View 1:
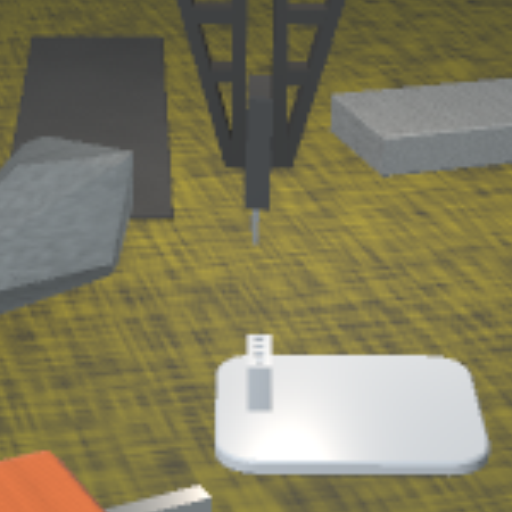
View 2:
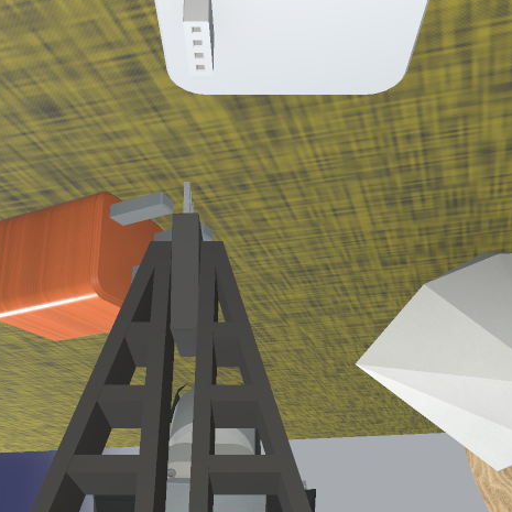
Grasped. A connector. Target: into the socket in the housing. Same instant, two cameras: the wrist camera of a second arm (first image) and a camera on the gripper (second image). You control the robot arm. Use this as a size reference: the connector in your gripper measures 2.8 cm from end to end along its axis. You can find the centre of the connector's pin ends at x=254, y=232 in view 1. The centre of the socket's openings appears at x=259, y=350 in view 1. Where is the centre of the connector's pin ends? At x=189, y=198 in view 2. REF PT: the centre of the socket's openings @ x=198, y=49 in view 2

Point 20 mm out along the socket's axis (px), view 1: x=261, y=256
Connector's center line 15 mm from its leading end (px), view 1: x=257, y=155
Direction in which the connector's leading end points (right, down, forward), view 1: [-0.04, 0.91, 0.41]
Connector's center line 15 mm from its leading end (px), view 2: x=189, y=273
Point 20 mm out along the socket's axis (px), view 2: x=195, y=142
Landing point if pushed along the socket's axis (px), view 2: x=193, y=72
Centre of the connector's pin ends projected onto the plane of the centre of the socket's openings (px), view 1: x=252, y=365

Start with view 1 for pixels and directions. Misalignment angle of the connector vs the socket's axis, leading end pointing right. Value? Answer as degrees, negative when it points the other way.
-1

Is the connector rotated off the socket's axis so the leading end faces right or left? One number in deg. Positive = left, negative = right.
1

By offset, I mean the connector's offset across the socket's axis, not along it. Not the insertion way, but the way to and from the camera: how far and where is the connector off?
7 mm too close to the camera

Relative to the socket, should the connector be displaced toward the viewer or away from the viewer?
Away from the viewer

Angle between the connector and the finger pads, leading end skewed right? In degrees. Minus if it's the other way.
-1
